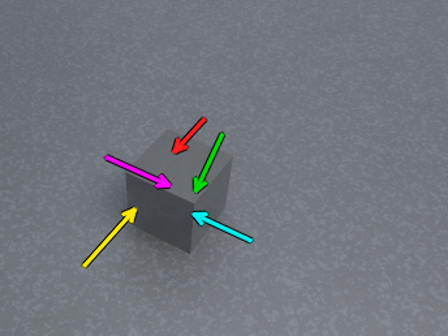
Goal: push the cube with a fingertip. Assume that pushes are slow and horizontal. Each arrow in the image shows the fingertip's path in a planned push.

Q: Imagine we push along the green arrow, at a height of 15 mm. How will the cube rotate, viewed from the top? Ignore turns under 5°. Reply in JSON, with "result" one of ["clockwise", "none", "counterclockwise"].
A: {"result": "clockwise"}

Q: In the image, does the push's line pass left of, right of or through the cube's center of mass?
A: Right of it

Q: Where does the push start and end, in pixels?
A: From (222, 134) to (196, 190)
